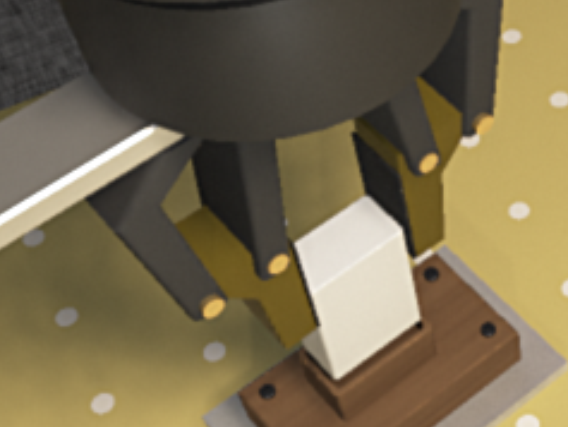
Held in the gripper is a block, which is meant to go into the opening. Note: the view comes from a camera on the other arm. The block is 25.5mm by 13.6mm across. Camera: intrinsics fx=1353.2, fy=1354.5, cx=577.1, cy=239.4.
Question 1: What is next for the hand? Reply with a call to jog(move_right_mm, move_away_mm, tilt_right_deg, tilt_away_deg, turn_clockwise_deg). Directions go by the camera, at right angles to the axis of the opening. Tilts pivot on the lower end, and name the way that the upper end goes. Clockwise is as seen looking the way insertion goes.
jog(0.1, -0.1, 0, 0, 0)
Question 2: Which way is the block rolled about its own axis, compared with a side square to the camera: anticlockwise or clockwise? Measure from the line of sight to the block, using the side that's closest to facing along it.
Anticlockwise
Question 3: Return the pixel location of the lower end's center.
(362, 331)
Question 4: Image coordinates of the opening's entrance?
(364, 338)
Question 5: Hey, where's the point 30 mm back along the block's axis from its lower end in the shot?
(342, 259)
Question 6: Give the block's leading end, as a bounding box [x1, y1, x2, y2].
[302, 283, 422, 381]
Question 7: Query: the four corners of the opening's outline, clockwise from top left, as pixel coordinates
(302, 351), (390, 289), (426, 326), (338, 390)
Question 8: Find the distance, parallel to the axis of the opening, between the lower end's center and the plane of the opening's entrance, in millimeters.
3.2 mm
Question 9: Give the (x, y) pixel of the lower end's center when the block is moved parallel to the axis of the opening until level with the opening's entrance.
(364, 338)
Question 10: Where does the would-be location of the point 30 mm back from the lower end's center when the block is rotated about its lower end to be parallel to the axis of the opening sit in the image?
(342, 259)
